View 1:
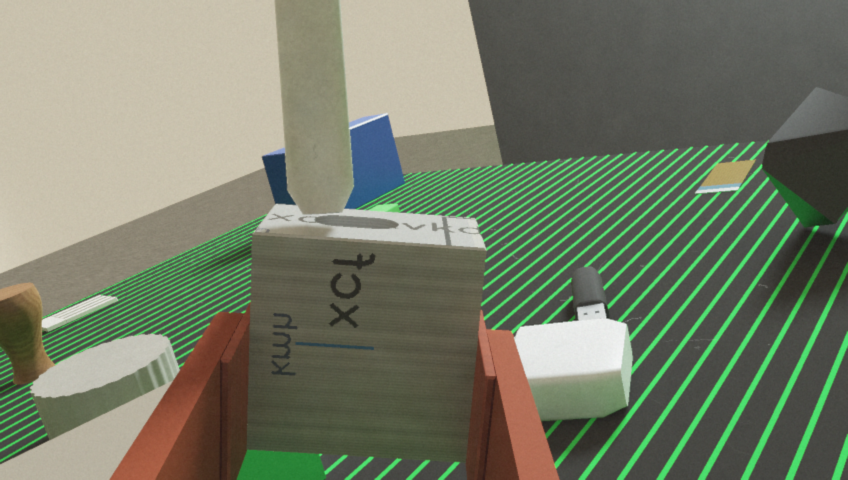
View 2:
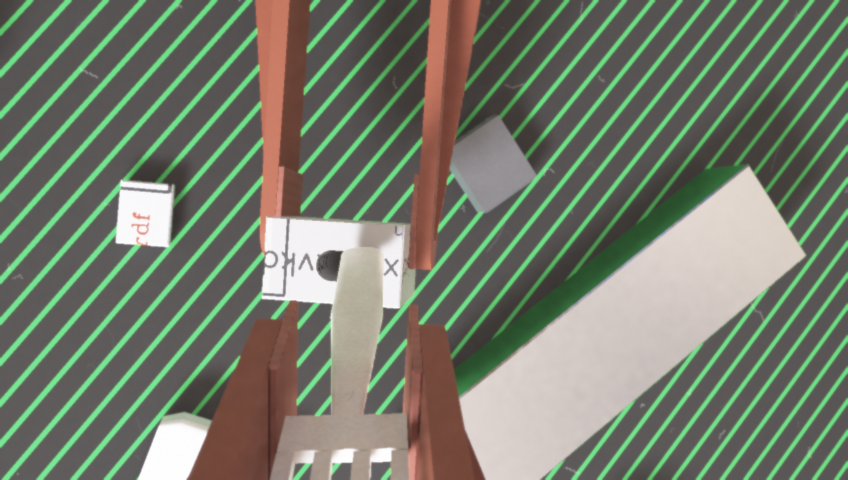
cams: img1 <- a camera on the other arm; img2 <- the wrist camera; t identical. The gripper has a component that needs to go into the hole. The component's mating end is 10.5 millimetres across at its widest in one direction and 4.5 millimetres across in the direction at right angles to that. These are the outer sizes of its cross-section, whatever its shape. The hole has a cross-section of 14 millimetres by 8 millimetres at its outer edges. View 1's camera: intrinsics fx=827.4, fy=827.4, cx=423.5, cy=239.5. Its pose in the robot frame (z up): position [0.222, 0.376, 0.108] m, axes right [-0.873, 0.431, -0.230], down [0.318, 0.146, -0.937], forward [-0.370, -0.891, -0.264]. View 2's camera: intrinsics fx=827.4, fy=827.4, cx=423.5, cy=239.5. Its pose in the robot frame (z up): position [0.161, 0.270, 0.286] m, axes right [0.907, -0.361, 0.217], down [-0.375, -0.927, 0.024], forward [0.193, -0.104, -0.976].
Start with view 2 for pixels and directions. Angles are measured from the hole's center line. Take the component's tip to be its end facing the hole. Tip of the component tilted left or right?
Left
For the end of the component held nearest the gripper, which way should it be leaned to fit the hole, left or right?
left
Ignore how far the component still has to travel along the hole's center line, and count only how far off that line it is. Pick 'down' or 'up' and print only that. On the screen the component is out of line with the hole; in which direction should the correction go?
down
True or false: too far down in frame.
False
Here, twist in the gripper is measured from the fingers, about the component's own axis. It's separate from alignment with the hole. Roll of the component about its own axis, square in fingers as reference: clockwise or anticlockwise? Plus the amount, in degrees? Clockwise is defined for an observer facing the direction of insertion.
anticlockwise, 3 degrees
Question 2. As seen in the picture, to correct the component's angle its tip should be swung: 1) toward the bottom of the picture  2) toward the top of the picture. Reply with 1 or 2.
1
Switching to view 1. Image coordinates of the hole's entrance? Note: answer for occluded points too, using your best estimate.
[356, 221]
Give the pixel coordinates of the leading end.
[322, 213]
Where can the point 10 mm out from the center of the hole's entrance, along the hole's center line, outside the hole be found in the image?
[360, 161]
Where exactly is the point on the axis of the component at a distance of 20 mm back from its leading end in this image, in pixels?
[313, 88]
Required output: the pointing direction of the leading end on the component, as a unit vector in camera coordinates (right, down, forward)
[0.07, 1.00, -0.01]
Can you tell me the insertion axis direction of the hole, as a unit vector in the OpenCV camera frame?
[-0.08, 0.97, 0.25]
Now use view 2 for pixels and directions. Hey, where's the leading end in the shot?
[363, 252]
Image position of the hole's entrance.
[342, 266]
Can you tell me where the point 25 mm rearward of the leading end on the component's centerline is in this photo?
[359, 287]
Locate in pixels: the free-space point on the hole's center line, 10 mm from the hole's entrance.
[335, 268]
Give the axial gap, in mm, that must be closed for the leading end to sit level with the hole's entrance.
2 mm
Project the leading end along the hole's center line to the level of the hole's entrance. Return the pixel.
[364, 251]
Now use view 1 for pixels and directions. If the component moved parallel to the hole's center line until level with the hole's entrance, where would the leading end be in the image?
[322, 225]
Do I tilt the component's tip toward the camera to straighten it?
No.
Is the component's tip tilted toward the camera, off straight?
Yes.
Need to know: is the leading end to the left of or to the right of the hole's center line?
left
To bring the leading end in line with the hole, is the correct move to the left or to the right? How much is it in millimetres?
right, 6 mm
